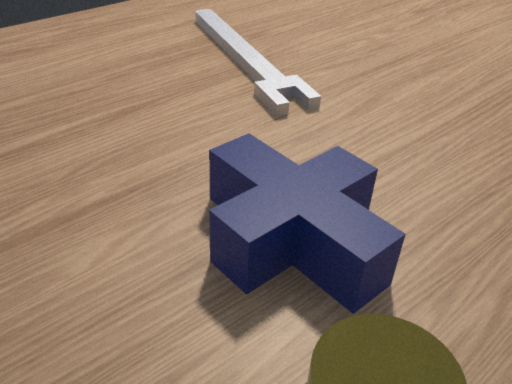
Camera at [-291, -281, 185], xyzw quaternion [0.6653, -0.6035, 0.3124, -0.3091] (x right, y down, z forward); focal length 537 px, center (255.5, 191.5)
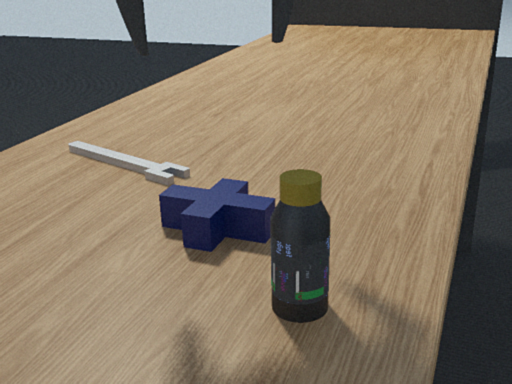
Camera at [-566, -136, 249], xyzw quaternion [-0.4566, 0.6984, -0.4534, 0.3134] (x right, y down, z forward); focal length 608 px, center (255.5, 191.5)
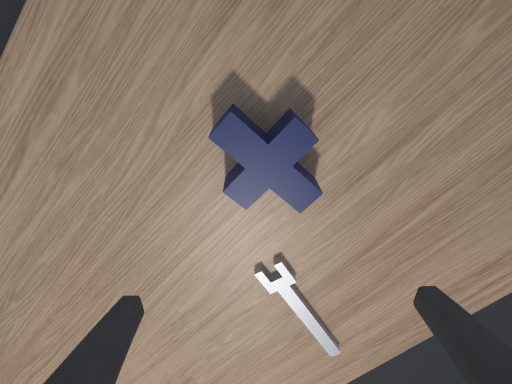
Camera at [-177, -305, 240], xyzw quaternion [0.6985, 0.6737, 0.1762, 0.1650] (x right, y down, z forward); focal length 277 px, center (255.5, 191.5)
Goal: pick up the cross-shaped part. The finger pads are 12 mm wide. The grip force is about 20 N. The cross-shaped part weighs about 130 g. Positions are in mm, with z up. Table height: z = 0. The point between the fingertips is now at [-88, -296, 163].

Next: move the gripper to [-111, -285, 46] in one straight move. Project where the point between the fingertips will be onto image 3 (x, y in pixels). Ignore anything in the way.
[279, 146]

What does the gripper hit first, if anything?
Nothing

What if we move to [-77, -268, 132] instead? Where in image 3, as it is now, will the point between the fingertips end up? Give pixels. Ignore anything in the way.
[328, 263]

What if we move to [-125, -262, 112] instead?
[340, 160]
